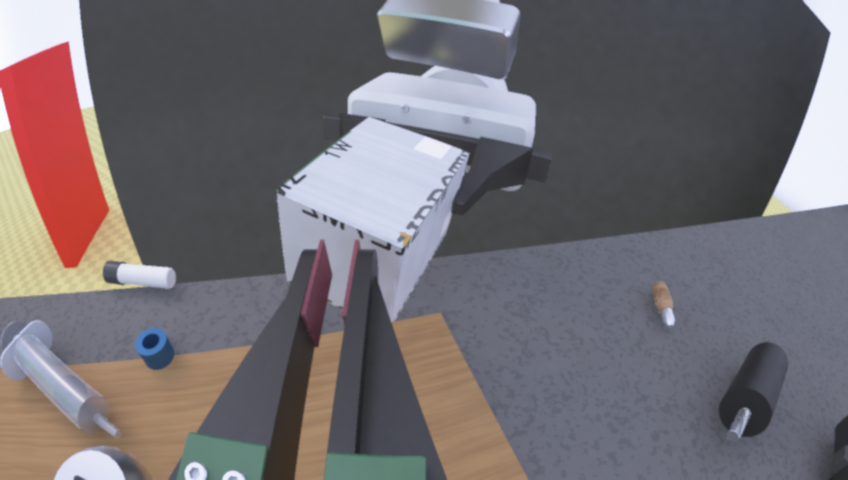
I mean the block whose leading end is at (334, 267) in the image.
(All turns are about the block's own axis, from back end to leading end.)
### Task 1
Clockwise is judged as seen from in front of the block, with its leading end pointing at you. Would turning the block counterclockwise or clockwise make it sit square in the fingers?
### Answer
counterclockwise

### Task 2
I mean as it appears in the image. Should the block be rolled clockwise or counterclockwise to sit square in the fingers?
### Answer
counterclockwise

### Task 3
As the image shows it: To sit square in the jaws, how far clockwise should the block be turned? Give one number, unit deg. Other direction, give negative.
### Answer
-7
